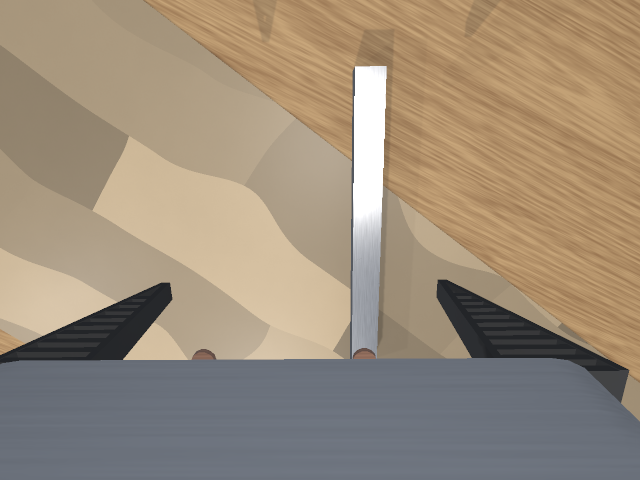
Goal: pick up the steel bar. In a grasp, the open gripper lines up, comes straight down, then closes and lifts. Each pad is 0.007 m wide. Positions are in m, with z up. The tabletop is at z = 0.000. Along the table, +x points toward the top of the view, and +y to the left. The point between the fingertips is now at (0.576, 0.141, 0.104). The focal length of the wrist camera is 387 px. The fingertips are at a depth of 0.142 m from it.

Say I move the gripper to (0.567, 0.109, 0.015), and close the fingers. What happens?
It's held firmly, and lifts cleanly.
